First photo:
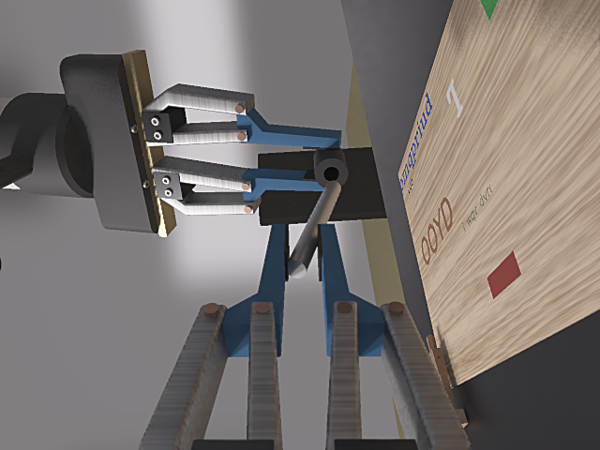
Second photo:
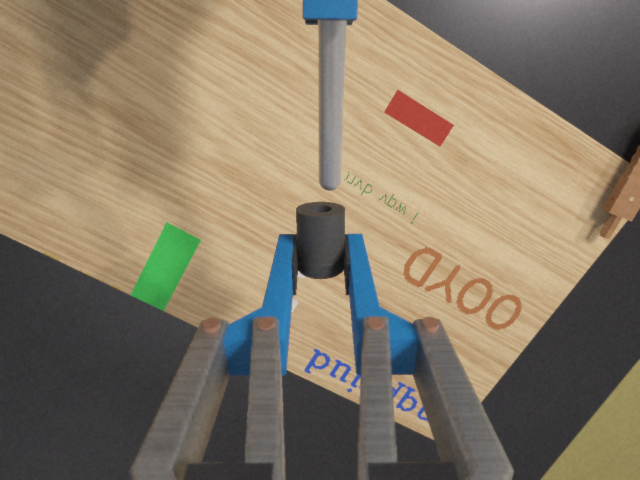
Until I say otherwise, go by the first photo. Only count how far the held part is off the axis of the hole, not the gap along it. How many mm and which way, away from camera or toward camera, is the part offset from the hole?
3 mm away from the camera.
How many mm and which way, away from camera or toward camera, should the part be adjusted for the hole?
3 mm toward the camera.
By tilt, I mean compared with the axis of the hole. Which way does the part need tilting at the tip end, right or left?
Left
